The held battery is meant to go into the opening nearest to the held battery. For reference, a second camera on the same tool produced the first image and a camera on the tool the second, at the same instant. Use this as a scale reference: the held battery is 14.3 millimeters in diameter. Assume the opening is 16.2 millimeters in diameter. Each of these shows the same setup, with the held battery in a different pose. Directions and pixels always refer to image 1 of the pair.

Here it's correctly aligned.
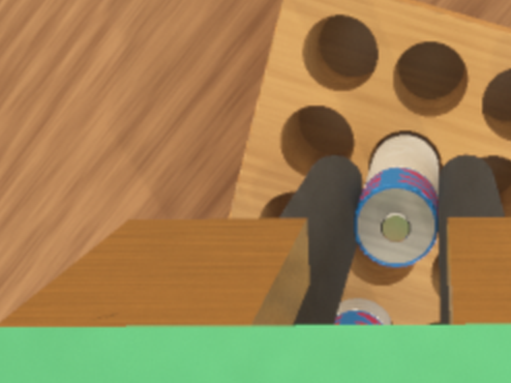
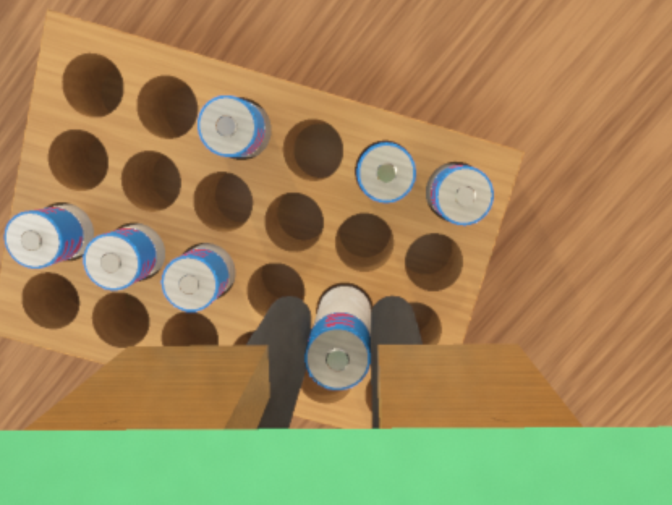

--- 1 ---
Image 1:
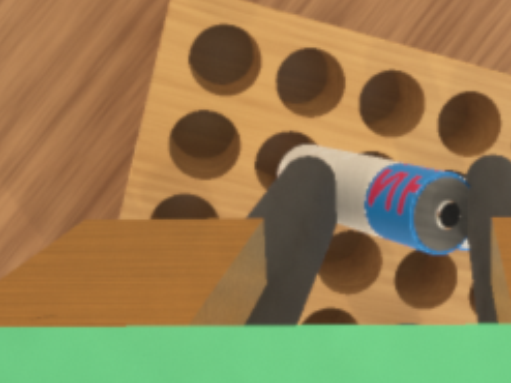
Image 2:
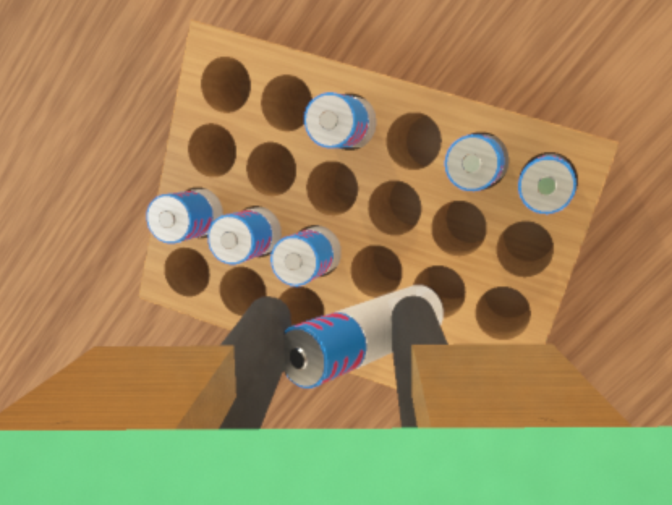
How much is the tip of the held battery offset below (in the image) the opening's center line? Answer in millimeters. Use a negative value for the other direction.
-1
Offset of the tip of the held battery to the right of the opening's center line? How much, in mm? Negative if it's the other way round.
1
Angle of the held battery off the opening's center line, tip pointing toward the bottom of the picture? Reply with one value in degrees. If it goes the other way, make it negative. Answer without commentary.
1.6
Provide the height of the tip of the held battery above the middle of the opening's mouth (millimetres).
22 mm

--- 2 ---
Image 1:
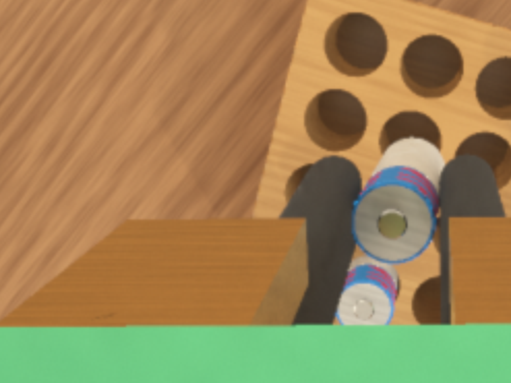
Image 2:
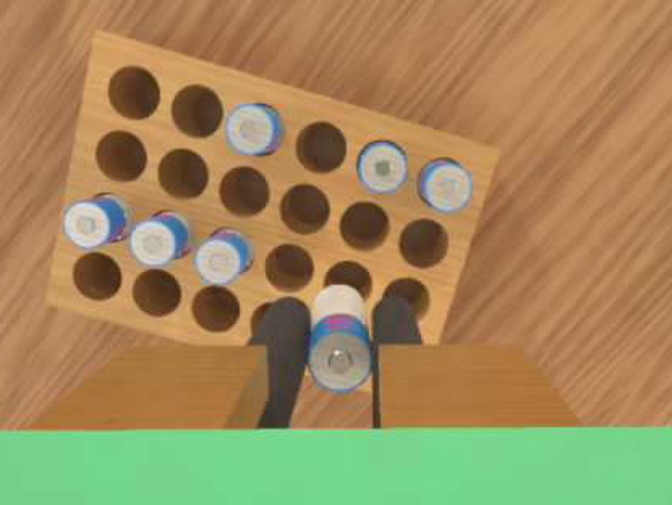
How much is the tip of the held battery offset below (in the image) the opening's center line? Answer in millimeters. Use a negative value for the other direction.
1
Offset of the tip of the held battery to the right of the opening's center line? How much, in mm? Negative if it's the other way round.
1
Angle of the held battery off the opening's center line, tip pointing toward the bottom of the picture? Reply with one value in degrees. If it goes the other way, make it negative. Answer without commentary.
-0.1
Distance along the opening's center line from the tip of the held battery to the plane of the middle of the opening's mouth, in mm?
Can't tell exactly from this far: about 28 to 54 mm. A closer look would help.
